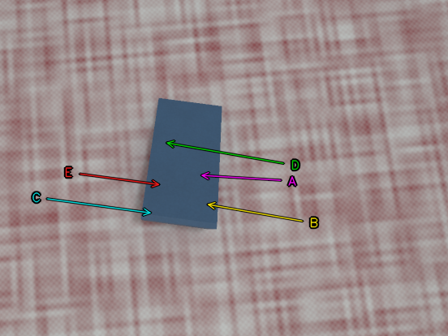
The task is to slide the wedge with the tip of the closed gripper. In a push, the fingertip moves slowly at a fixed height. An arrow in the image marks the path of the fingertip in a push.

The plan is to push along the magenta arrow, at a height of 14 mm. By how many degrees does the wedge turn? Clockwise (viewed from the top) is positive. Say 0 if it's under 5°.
0

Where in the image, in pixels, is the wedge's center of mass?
(181, 176)

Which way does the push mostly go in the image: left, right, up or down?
left

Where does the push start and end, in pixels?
From (280, 180) to (202, 175)
